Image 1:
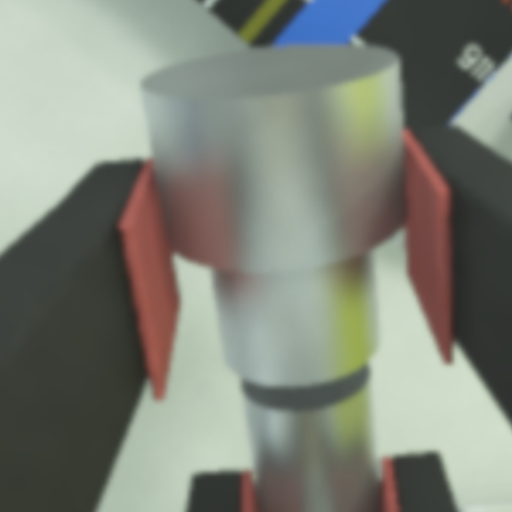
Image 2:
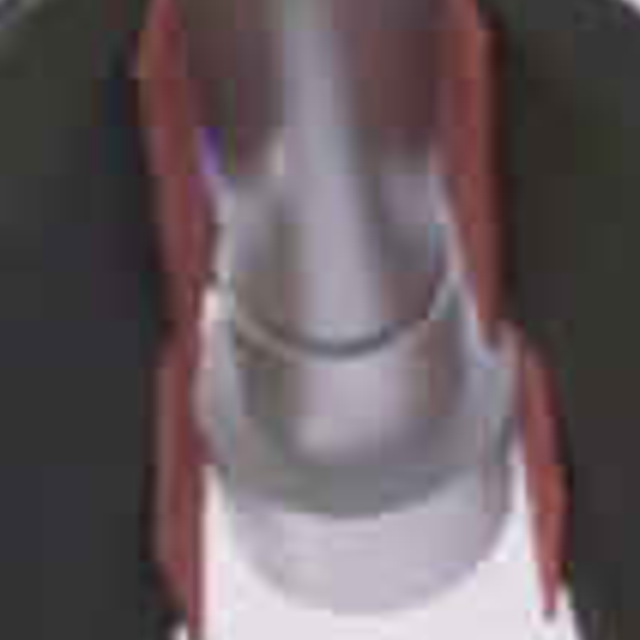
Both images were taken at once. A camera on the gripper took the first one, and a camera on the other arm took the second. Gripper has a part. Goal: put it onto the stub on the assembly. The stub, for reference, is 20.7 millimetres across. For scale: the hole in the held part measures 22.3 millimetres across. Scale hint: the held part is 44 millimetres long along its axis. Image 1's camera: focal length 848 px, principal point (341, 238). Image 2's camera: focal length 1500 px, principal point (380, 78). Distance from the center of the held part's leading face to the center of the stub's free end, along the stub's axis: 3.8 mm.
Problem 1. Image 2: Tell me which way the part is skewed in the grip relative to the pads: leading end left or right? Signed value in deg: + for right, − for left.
0
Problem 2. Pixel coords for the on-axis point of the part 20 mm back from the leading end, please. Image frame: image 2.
(353, 364)
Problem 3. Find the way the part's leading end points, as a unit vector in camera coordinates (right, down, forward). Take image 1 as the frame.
[0.08, 0.92, 0.38]
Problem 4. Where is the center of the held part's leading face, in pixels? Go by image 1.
(302, 345)
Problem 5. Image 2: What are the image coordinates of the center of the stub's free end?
(337, 251)
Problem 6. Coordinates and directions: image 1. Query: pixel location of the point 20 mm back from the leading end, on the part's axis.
(288, 228)
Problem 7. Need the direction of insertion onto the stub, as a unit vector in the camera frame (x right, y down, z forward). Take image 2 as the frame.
[-0.06, -0.70, -0.72]
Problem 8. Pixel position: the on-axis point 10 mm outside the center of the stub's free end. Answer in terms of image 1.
(299, 318)
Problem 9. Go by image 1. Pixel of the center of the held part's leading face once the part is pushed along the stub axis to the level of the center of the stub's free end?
(304, 365)
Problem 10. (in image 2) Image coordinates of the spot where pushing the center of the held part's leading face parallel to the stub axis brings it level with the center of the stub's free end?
(336, 229)
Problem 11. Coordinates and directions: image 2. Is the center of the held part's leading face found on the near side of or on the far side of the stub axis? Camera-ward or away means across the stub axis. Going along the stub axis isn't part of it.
Far side
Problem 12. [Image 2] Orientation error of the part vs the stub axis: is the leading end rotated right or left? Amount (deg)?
0°
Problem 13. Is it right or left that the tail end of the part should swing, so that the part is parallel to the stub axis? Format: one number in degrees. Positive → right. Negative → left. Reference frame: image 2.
0
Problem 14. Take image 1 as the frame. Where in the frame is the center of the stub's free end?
(305, 374)
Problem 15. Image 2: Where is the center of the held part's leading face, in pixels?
(338, 253)
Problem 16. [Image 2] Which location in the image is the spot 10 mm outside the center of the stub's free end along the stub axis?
(344, 311)
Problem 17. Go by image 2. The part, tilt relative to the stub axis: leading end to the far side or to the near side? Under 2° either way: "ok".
ok
